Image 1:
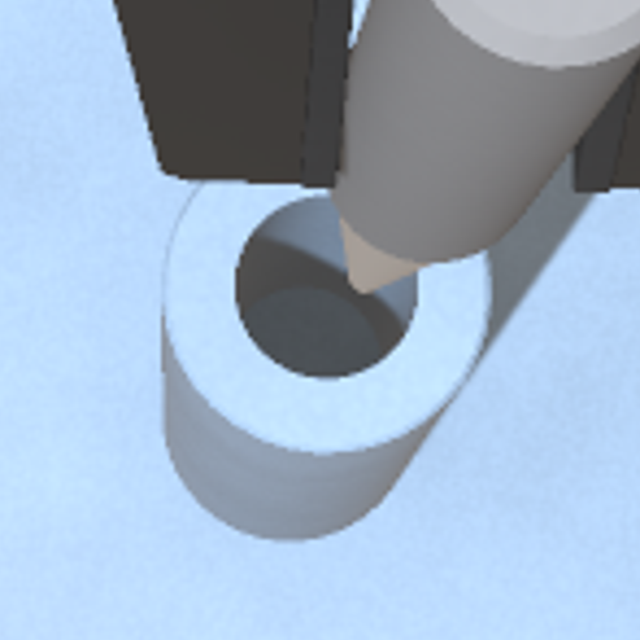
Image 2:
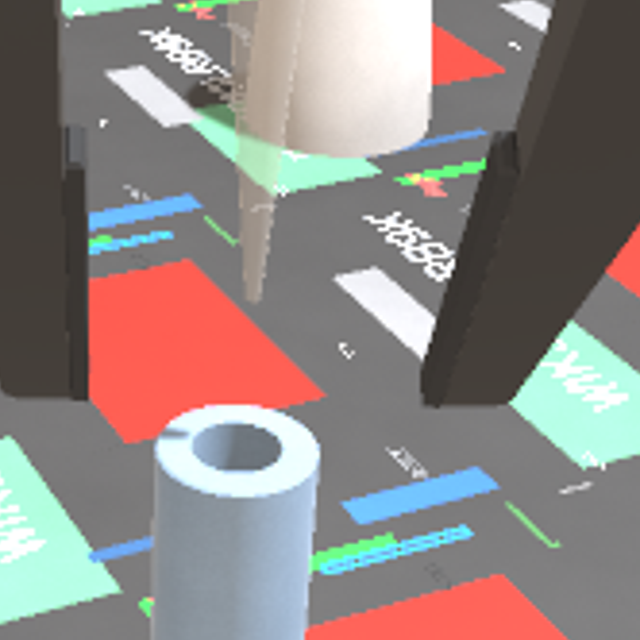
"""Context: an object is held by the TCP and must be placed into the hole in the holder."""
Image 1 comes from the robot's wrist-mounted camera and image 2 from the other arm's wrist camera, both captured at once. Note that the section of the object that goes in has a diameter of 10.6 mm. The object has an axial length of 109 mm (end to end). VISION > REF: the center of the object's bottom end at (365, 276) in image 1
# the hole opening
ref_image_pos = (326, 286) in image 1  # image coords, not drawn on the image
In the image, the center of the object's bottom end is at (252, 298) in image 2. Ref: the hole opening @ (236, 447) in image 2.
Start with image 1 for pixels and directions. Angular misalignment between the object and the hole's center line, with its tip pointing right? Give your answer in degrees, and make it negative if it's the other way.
-1
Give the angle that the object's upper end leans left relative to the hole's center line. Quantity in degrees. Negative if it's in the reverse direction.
-1
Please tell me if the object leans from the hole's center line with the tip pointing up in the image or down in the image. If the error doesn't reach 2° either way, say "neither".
neither
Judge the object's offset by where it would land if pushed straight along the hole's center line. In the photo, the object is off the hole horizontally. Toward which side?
The right side
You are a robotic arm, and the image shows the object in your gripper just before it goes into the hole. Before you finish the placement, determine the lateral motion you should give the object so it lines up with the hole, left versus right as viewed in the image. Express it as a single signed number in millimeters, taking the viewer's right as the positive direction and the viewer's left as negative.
-1.6 mm
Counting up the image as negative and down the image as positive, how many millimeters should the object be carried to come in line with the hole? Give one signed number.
-2.5 mm
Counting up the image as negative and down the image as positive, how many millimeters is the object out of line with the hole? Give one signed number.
+2.5 mm
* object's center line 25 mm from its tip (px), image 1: (394, 222)
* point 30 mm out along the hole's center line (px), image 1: (344, 224)
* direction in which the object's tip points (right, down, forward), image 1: [0.01, 0.14, 0.99]
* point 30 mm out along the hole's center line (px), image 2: (246, 264)
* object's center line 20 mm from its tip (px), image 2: (258, 166)
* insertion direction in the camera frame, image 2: [0.01, 0.84, 0.54]
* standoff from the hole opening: 23.2 mm
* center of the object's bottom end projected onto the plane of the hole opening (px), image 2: (245, 437)
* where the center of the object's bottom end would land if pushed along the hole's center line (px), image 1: (349, 321)
